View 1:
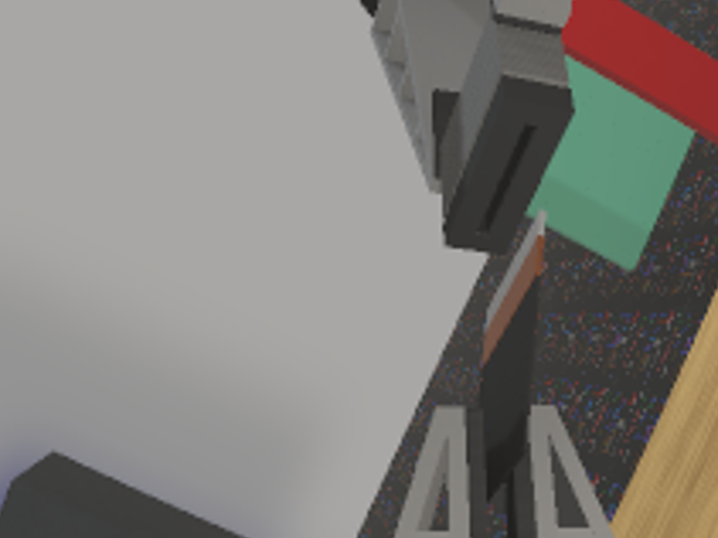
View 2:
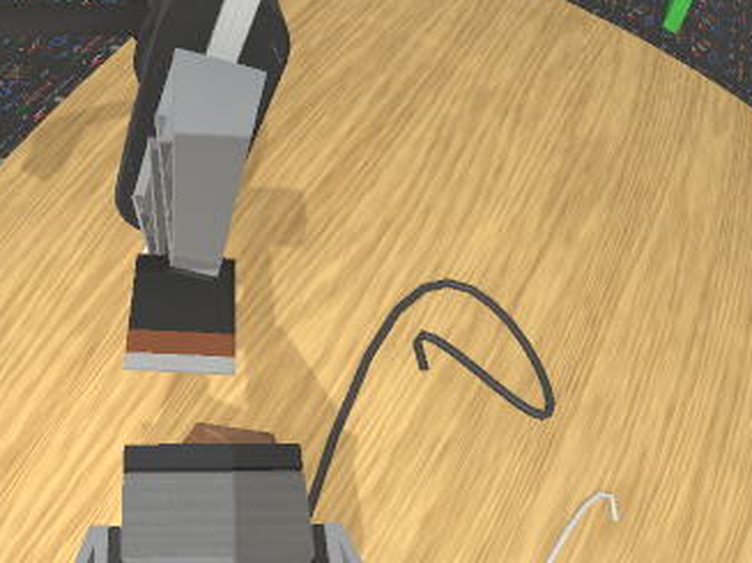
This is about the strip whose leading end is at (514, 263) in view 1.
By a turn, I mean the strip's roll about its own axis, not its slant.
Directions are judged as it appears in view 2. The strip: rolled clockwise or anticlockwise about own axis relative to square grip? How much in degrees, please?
anticlockwise, 13 degrees

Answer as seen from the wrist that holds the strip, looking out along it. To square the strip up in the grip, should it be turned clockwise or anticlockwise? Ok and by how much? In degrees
anticlockwise, 13 degrees

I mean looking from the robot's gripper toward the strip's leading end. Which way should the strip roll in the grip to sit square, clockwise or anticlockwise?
anticlockwise
